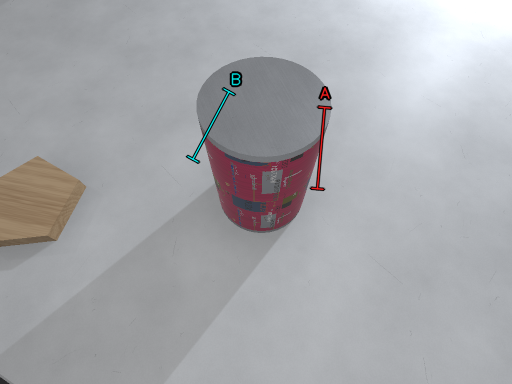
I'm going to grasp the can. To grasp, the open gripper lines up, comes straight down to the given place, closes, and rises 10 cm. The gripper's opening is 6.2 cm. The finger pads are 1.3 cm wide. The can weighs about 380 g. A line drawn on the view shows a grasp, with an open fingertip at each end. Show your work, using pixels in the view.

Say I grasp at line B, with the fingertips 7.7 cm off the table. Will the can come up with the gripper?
Open fingertips: (192, 159) and (228, 91)
Way in: clear.
The fingers overlap it by 3.3 cm from their tips.
They meet a corner or a slope.
That's too steep for friction to hold.
Answer: No.
